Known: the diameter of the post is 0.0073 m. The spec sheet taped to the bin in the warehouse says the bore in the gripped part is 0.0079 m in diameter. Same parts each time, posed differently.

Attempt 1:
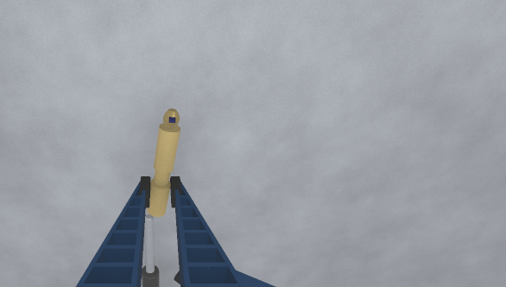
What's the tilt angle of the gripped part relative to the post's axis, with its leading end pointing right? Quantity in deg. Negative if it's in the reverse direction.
-7.6
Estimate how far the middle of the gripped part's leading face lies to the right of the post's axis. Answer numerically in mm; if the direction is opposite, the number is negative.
5.7
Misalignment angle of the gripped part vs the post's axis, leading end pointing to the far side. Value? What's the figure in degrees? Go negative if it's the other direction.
1.4
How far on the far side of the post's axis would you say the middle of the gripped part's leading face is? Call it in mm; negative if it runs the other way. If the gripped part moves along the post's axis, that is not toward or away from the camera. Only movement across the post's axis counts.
-0.4
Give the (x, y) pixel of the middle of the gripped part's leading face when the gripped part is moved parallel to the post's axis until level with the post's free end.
(156, 216)

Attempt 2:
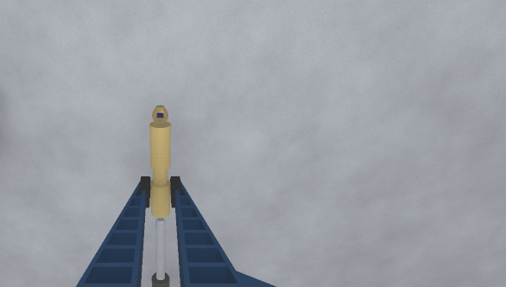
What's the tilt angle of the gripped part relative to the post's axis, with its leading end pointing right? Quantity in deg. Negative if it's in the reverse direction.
0.1
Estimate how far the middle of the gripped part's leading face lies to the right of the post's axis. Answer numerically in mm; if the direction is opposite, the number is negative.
0.0
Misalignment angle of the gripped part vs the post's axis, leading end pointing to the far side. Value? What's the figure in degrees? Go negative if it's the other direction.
0.3
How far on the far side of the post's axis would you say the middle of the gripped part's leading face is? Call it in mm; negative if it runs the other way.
-0.1
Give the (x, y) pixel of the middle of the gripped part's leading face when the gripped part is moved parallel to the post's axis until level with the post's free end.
(160, 219)

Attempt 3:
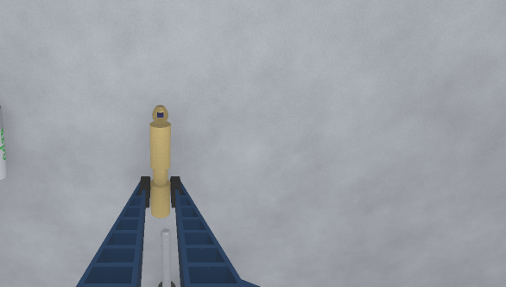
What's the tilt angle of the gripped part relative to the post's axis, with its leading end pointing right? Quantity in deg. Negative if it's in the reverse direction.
-1.4
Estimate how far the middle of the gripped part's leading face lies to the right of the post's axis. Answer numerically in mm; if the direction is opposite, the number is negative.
-3.3
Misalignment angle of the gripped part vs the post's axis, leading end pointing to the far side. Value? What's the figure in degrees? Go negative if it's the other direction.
-0.4
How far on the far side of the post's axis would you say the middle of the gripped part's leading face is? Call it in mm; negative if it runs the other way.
1.9
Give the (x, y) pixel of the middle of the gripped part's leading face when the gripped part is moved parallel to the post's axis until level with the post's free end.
(161, 229)

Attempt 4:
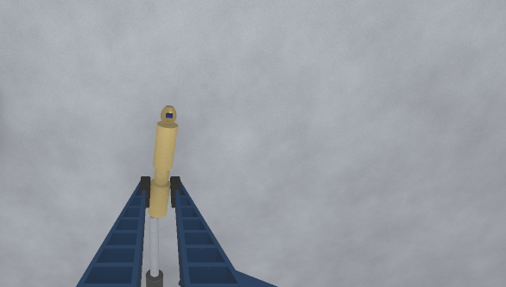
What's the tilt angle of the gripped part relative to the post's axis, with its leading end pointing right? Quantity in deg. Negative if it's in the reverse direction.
-5.8
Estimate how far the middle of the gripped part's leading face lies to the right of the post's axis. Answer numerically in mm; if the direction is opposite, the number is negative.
2.7
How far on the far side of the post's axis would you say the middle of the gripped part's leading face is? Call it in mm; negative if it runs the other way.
-3.7
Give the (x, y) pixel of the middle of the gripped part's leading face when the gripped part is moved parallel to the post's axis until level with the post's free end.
(157, 219)

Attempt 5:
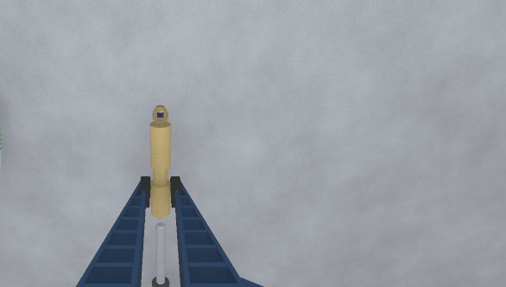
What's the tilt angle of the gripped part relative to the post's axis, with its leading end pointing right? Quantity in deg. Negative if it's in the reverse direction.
0.0
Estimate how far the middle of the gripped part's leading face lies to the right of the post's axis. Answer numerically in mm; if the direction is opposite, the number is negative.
0.0
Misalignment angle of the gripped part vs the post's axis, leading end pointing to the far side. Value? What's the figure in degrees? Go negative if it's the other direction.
0.0
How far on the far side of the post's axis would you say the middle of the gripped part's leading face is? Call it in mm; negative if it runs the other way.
0.0
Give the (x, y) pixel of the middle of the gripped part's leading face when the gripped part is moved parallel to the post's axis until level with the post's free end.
(160, 224)

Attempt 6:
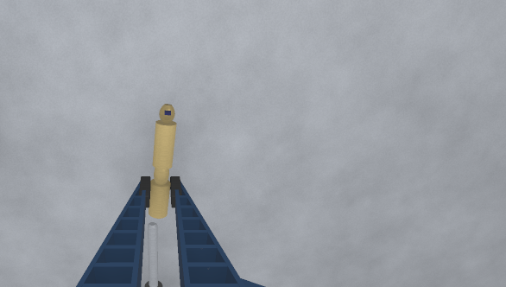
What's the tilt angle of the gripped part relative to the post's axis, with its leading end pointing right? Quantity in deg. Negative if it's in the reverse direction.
-5.0
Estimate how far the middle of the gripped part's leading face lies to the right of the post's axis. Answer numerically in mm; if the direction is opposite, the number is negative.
4.0
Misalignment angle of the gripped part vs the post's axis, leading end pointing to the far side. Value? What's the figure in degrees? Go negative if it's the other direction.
0.2
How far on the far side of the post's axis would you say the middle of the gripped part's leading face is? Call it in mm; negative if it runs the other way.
0.1
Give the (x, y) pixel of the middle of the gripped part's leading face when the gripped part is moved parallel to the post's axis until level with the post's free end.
(157, 223)

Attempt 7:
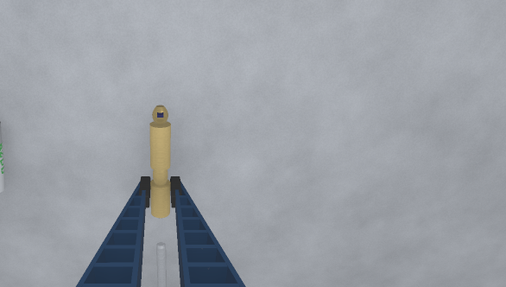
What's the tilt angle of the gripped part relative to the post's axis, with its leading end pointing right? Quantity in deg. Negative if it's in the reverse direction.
-1.2
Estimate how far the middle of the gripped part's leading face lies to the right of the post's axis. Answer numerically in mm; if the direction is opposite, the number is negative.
0.3
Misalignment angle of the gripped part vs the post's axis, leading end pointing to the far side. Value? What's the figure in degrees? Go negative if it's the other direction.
2.2
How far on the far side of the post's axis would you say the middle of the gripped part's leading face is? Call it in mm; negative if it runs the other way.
4.4
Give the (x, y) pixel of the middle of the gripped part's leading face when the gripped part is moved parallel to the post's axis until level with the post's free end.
(161, 240)

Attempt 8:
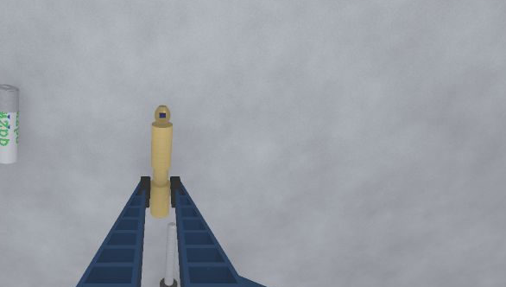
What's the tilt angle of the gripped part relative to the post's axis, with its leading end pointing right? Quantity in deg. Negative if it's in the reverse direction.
0.4
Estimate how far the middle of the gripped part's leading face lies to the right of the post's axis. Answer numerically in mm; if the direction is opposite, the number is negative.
-9.7
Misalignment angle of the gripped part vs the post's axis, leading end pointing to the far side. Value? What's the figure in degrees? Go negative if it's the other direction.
2.1
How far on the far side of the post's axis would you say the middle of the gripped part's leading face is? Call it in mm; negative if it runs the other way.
-1.6
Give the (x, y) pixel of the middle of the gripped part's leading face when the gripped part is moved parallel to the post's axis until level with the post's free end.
(159, 224)
